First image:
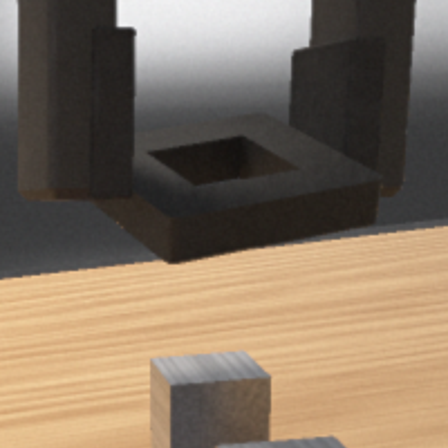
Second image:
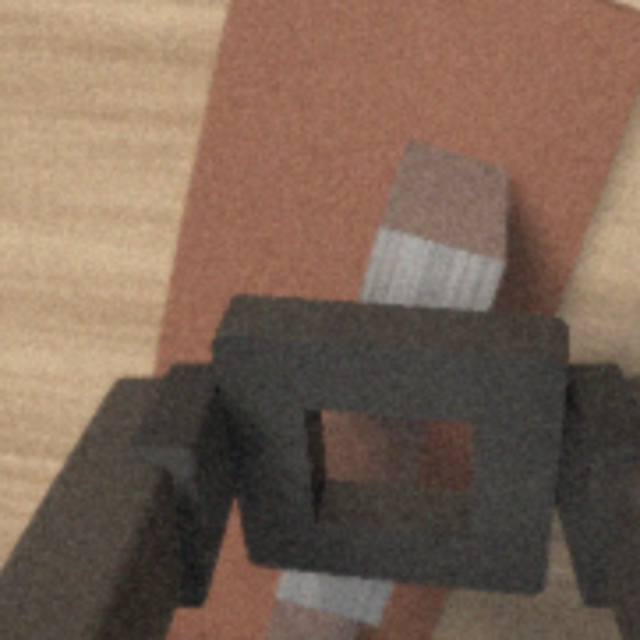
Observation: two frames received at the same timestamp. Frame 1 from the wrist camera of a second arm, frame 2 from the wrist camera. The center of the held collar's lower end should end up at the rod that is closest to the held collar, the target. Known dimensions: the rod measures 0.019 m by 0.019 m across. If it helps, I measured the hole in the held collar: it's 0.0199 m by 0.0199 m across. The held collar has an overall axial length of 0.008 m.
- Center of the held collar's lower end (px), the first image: (218, 204)
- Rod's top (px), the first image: (208, 367)
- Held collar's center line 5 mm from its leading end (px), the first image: (220, 177)
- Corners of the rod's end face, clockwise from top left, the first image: (150, 358), (244, 350), (271, 376), (170, 384)
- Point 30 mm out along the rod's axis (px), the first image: (210, 208)
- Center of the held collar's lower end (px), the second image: (399, 431)
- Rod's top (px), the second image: (424, 301)
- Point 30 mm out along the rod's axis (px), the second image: (405, 399)
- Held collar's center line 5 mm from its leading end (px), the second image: (393, 458)
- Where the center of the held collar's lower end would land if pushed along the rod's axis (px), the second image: (419, 324)
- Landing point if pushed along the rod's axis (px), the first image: (215, 372)
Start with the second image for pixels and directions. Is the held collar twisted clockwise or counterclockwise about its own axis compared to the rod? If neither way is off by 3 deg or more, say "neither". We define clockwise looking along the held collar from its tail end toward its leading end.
Counterclockwise
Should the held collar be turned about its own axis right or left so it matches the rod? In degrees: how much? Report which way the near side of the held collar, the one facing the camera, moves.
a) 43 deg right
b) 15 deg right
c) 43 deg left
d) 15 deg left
b
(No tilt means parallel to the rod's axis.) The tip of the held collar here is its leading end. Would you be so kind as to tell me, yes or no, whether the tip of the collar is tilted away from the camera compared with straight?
No
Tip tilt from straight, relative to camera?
13° toward the camera.
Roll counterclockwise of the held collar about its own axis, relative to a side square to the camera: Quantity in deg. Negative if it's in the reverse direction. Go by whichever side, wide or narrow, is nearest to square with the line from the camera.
10
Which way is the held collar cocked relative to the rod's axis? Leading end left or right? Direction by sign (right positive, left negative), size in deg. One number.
1
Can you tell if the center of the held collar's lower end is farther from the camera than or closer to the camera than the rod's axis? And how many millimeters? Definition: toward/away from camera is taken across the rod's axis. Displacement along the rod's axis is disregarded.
4 mm farther
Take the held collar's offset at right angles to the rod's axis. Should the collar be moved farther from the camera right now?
No
